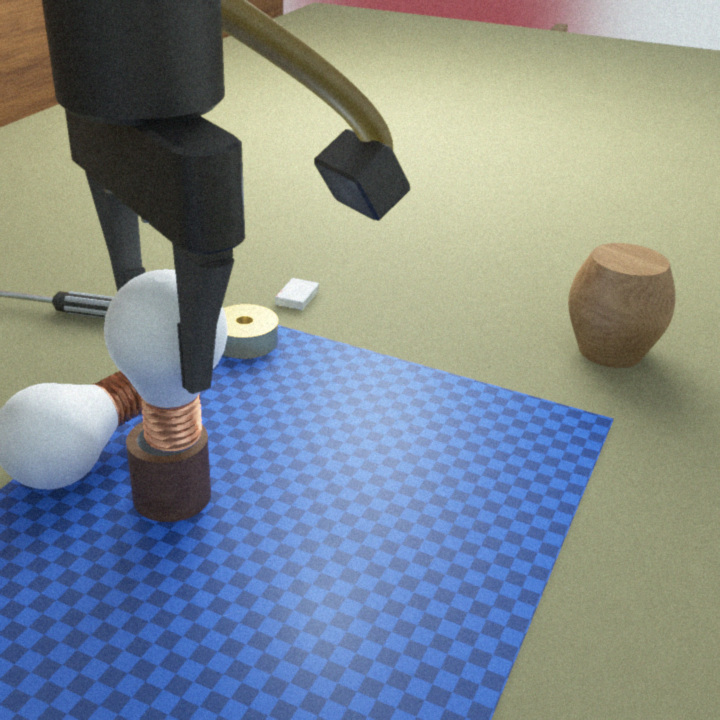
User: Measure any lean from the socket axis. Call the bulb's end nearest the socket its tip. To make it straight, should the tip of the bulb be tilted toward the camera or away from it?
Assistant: The tip should be tilted 3° toward the camera.
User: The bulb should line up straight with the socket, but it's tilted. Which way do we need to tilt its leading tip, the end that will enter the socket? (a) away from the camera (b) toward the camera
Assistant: b
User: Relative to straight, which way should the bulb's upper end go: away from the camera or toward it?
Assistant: Its upper end should go away from the camera.
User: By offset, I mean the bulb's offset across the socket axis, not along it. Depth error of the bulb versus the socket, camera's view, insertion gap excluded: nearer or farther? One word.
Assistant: nearer
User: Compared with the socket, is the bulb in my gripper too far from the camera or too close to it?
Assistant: It's too close to the camera.
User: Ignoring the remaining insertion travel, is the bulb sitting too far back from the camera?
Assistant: No.
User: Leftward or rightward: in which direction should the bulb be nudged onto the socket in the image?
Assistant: Leftward
